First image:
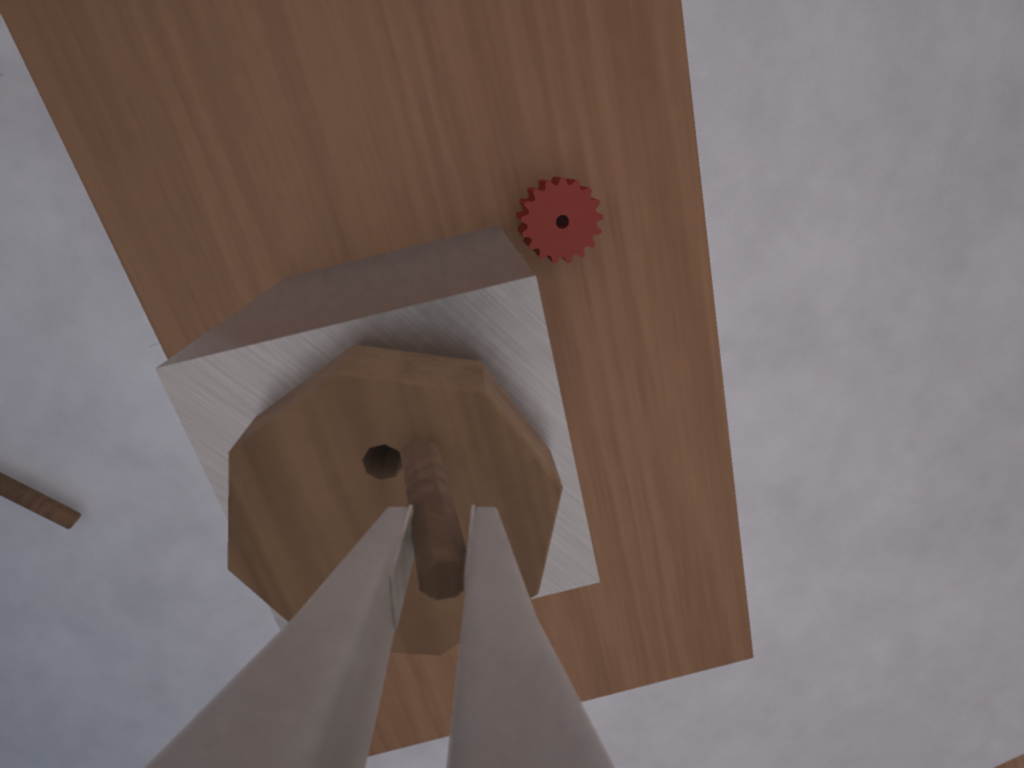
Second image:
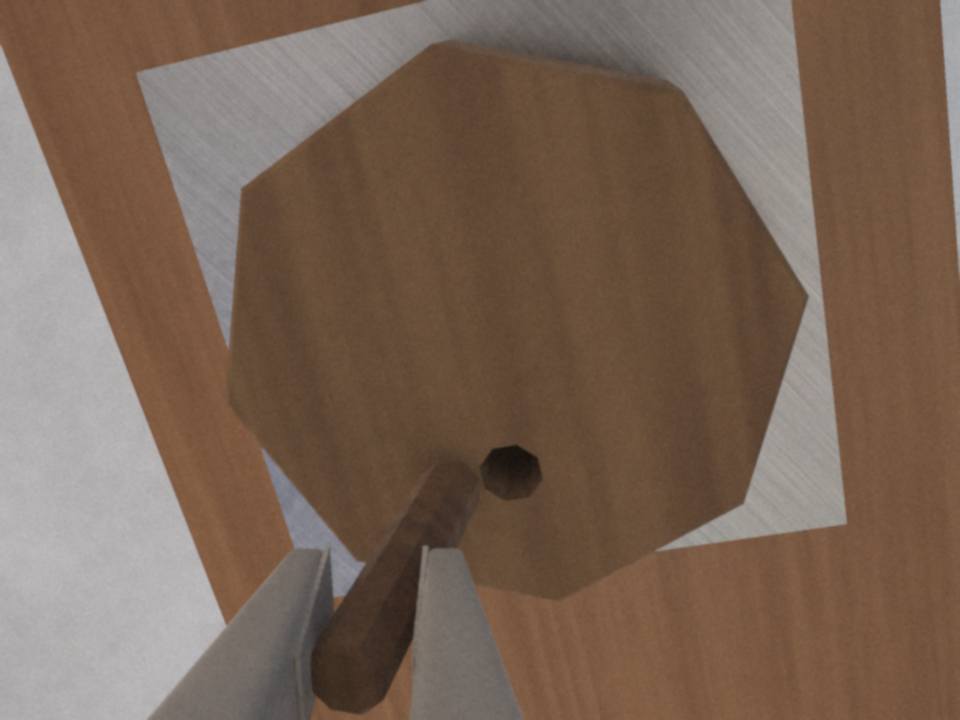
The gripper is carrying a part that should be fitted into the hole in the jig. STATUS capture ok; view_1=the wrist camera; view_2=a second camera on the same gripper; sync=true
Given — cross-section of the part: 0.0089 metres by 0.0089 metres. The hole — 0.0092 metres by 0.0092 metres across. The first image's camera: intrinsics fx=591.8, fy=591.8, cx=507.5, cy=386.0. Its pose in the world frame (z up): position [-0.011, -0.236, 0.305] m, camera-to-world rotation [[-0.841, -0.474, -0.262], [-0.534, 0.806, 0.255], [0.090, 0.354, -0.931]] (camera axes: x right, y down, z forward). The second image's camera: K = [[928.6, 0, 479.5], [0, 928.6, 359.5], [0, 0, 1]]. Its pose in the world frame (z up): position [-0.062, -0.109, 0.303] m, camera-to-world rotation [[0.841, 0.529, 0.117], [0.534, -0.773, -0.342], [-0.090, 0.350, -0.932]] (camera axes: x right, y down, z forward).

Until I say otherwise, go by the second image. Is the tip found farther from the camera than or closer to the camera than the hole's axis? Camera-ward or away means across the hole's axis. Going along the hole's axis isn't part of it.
farther
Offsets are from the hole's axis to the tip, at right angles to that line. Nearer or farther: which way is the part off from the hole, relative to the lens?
Farther
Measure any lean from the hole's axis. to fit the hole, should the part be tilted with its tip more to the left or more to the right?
left
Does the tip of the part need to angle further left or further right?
Further left
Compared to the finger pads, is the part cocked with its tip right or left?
right
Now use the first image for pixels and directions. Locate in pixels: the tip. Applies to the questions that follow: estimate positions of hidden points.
[419, 454]
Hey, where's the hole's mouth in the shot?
[382, 462]
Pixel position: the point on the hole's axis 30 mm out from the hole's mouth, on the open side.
[366, 535]
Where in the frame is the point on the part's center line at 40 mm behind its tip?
[440, 555]
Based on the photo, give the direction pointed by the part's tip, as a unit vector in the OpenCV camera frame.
[-0.23, -0.35, 0.91]
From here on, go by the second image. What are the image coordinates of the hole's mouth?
[511, 473]
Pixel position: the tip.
[452, 484]
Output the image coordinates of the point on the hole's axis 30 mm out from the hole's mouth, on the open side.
[496, 585]
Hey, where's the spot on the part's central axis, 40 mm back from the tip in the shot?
[363, 645]
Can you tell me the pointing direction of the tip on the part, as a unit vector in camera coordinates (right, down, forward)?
[0.23, -0.34, 0.91]
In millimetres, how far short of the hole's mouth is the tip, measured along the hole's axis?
1 mm
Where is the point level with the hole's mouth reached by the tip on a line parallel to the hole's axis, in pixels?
[452, 482]
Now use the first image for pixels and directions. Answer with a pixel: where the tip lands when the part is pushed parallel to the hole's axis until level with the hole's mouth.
[420, 453]
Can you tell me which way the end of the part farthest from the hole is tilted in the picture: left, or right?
Right
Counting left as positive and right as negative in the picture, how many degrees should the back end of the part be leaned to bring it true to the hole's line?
8°
